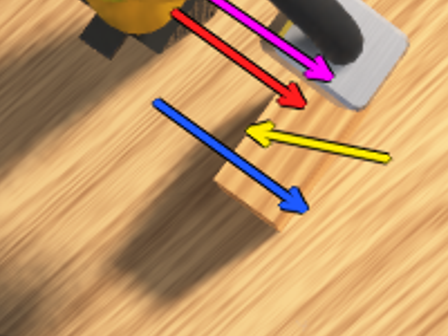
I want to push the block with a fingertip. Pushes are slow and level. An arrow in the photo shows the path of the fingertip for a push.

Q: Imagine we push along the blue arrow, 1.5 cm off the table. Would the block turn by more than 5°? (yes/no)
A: yes
